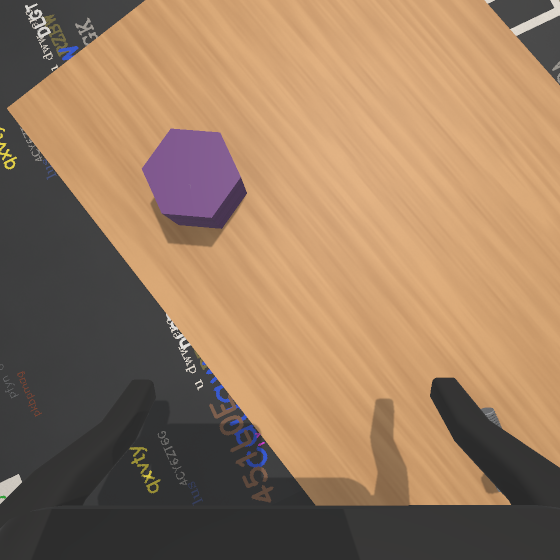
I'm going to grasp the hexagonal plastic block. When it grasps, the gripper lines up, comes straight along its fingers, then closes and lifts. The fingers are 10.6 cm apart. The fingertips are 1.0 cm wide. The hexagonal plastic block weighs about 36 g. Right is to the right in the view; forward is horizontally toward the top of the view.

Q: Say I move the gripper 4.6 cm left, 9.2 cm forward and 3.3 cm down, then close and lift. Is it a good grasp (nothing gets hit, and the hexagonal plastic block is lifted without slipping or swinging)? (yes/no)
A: yes
